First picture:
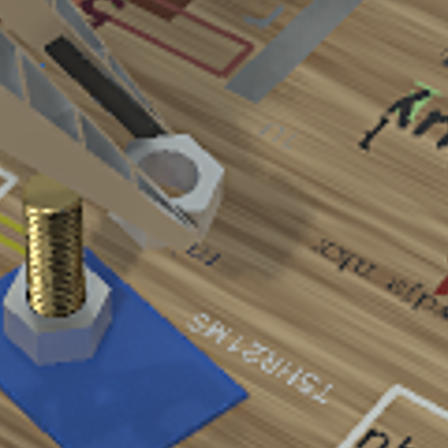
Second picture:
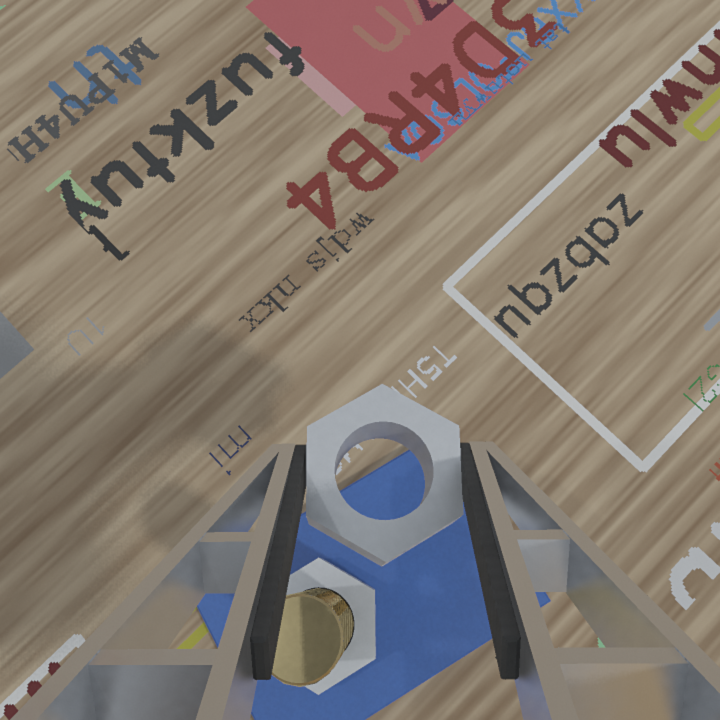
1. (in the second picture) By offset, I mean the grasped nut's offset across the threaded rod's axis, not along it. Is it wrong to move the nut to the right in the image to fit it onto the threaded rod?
Yes
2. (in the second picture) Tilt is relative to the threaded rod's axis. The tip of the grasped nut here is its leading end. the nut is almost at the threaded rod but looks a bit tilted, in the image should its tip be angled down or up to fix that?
its tip should be angled up.
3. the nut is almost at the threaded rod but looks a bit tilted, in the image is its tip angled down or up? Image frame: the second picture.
its tip is angled down.
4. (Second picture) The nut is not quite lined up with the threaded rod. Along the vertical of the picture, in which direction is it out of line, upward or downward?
Upward
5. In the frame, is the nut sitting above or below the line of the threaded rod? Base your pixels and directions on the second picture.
Above
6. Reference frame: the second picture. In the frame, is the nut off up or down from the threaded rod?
up
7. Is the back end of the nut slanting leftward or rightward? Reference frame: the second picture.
It slants rightward.
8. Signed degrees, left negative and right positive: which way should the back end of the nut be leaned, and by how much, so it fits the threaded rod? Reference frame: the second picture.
-3°
